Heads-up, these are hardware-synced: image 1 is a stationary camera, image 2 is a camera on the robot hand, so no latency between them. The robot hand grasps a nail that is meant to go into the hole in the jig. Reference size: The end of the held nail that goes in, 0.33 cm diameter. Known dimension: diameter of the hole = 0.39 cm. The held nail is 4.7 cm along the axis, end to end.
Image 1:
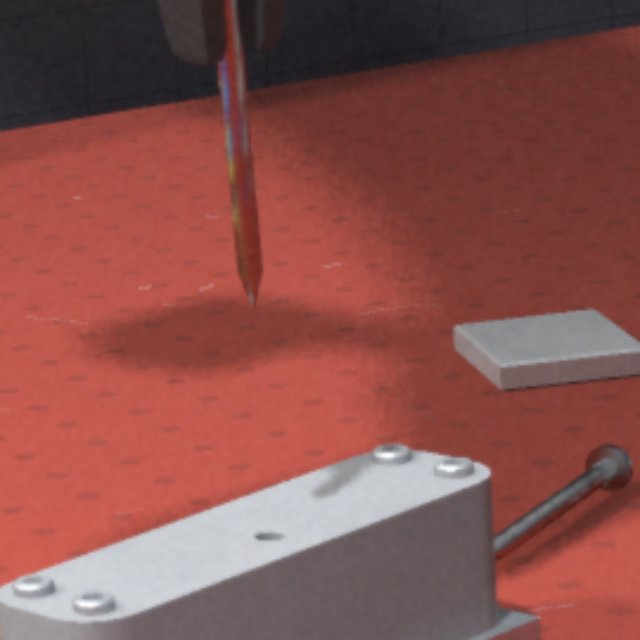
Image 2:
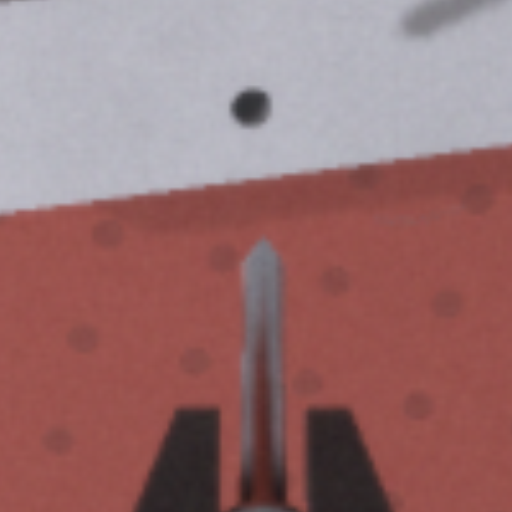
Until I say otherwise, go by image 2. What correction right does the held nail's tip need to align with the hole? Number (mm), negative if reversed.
0.6

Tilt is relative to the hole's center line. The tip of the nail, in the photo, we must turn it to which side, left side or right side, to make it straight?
left

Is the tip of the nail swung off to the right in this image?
Yes.
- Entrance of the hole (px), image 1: x=270, y=535
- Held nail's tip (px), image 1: x=253, y=307
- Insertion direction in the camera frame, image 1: [0.11, 0.96, 0.24]
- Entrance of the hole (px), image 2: x=252, y=108
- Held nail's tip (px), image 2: x=263, y=240
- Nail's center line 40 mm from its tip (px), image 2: x=263, y=498
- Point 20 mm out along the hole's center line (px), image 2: x=263, y=186
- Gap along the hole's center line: 30.9 mm
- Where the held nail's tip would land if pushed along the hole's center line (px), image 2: x=247, y=111
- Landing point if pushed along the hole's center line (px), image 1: x=268, y=536

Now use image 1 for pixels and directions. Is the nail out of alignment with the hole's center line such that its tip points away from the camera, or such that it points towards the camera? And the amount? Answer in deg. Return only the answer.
Away, 3 deg
